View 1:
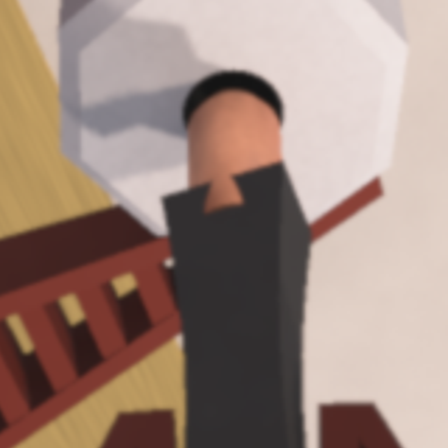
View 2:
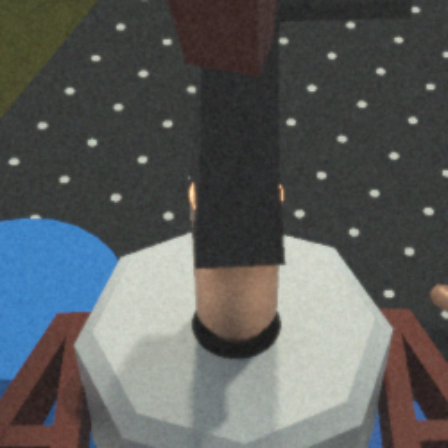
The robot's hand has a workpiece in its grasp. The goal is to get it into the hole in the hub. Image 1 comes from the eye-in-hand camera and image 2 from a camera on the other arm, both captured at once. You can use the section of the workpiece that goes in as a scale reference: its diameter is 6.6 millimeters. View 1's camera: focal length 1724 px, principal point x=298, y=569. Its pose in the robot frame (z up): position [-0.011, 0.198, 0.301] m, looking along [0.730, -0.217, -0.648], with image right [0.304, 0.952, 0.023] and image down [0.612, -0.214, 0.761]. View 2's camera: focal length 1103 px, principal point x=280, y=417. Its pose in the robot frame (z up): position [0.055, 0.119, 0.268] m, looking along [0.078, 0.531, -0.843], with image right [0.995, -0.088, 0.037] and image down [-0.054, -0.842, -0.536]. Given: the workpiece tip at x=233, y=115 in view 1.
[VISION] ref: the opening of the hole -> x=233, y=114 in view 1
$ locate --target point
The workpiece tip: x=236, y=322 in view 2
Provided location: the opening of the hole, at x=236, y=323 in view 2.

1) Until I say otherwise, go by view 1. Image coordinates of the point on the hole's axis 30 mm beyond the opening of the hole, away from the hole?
x=244, y=400
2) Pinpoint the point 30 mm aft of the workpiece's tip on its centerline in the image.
x=245, y=402
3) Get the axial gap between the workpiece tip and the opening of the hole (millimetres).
0 mm
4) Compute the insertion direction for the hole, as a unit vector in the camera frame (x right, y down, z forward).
[-0.05, -0.75, 0.66]
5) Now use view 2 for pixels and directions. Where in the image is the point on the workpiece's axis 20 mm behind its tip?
x=236, y=136
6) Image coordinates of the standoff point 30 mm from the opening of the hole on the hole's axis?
x=236, y=10
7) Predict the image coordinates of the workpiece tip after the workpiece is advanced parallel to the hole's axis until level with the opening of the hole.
x=236, y=323
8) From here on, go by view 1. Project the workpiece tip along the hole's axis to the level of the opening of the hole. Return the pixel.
x=233, y=114
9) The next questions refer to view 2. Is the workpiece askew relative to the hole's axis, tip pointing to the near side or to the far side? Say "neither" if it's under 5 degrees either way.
neither
